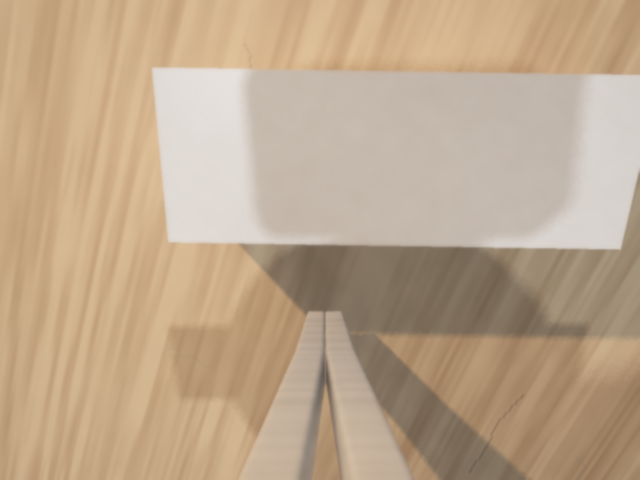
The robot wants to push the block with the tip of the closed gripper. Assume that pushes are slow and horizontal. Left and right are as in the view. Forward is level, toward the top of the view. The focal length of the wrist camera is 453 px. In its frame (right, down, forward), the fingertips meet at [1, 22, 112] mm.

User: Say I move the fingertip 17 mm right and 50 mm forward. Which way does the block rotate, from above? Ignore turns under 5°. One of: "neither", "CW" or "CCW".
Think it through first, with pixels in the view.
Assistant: The push goes from [325, 327] to [403, 120].
In the view, it goes mostly up.
The center of mass is at [389, 153].
The push's line passes through the center of mass.
Pushing up, through the center of mass, slides it with almost no turn.
Answer: neither

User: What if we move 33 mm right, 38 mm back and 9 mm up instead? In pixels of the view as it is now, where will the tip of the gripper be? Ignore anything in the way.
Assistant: [455, 479]

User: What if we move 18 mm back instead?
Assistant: [324, 388]
